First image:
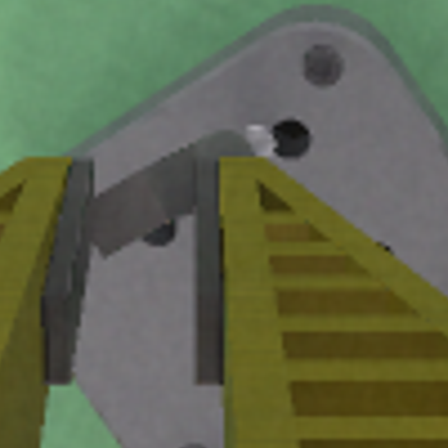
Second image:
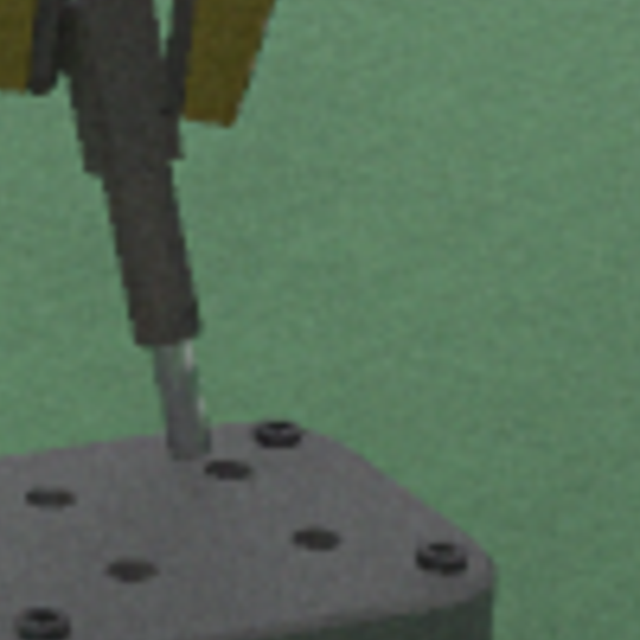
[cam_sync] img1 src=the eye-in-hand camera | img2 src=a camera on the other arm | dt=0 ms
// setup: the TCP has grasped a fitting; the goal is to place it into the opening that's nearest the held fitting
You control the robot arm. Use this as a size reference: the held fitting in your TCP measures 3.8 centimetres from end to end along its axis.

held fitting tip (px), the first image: (257, 143)
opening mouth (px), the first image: (290, 139)
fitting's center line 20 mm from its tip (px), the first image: (192, 177)
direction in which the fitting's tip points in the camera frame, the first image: [0.32, -0.07, 0.95]
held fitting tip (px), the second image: (191, 453)
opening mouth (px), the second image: (229, 470)
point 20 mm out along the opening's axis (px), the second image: (240, 236)
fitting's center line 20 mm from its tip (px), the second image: (144, 216)
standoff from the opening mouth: 1.2 mm
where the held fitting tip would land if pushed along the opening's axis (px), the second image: (190, 467)
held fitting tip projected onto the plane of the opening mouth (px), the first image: (258, 140)
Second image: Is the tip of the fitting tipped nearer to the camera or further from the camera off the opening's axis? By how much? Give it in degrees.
5 degrees nearer
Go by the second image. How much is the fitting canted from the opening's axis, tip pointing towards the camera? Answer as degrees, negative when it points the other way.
5
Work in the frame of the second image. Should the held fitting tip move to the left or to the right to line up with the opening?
right
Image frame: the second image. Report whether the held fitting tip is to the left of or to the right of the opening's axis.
left
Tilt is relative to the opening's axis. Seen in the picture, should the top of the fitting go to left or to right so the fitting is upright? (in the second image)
right
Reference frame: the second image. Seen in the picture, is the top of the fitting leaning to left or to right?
left
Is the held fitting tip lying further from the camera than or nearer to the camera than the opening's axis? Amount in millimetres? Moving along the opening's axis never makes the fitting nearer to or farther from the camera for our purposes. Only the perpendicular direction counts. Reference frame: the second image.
0.2 mm further
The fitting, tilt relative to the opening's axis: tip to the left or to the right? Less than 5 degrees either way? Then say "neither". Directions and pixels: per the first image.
right
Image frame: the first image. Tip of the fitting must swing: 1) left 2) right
1
